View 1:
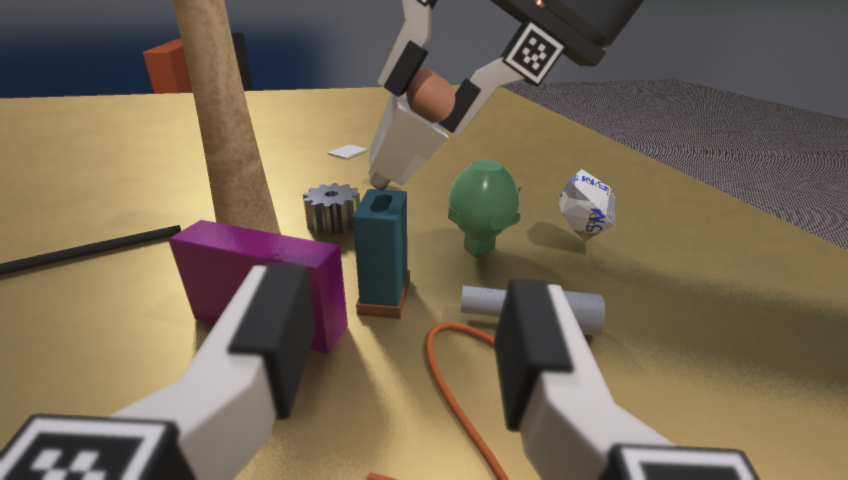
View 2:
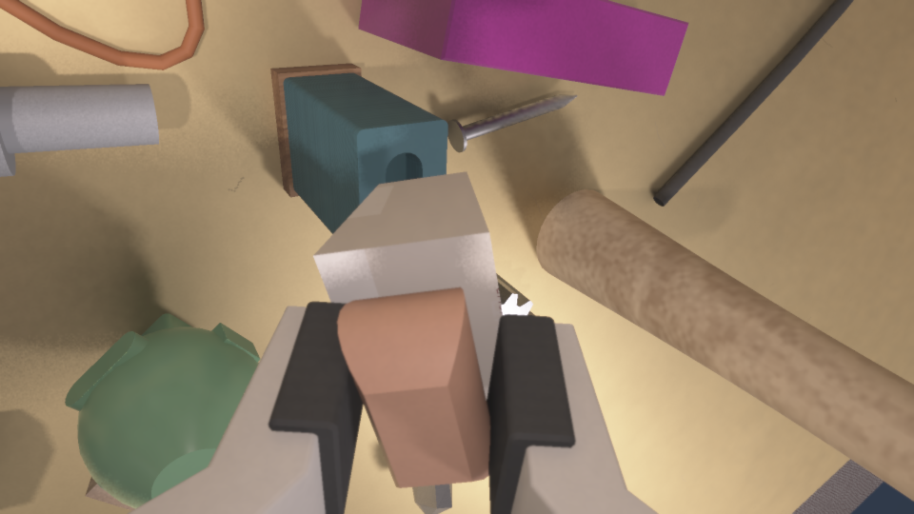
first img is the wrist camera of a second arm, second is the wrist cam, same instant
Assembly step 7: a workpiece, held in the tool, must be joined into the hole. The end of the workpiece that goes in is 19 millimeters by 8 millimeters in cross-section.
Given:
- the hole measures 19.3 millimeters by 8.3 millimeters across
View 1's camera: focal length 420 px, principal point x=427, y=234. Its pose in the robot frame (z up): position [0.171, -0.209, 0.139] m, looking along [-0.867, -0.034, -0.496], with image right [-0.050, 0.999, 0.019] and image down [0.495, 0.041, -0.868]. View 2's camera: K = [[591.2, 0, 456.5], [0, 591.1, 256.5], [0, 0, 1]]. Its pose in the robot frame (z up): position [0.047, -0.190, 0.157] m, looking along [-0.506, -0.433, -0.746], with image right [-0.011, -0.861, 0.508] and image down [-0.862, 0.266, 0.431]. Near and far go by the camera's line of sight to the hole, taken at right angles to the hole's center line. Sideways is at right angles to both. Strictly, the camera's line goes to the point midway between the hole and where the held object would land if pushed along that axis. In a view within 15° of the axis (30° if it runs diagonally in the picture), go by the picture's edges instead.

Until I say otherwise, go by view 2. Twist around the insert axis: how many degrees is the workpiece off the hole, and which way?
13.9°, counterclockwise

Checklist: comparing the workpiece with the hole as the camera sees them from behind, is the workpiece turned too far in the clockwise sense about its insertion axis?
No

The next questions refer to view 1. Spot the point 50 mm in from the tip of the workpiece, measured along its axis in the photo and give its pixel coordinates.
x=436, y=82

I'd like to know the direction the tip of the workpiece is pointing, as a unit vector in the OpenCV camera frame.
[-0.54, 0.77, 0.35]

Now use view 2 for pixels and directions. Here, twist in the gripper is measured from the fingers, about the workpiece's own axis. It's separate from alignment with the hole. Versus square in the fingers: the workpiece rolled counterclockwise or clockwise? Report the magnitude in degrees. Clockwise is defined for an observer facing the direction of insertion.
counterclockwise, 13.9°

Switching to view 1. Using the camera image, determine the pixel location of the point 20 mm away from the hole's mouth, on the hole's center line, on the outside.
x=379, y=162

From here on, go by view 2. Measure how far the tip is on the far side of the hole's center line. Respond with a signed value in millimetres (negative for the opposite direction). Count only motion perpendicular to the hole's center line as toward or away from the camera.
1

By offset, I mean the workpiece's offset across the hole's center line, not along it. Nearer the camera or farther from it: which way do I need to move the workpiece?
Nearer the camera.

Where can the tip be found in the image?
x=437, y=215

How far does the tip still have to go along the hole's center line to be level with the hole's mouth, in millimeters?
11 mm

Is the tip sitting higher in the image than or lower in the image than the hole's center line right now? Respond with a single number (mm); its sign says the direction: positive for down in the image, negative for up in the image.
-1

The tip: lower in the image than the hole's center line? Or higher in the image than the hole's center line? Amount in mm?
higher, 1 mm

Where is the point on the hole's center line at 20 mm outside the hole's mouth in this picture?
x=453, y=236

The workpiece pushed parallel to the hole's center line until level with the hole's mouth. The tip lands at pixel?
x=412, y=195

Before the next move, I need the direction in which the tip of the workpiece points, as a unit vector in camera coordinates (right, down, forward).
[0.01, -0.59, 0.81]

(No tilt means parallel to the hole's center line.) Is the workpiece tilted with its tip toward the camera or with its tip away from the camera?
It's tilted 18.2° with its tip away from the camera.

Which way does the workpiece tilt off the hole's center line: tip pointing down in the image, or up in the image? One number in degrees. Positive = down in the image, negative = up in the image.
-26.4

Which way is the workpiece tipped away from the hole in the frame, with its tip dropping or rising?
rising

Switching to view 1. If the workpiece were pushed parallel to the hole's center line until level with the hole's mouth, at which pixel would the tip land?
x=377, y=202

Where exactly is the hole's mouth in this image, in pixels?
x=381, y=203

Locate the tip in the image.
x=376, y=181

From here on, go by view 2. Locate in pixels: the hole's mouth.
x=404, y=197

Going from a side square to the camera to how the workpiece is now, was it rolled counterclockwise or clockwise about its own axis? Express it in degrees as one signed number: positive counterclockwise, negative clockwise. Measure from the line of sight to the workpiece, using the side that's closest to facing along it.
14.0

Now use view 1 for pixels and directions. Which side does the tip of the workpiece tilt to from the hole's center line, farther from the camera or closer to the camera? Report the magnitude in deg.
closer, 0.9°
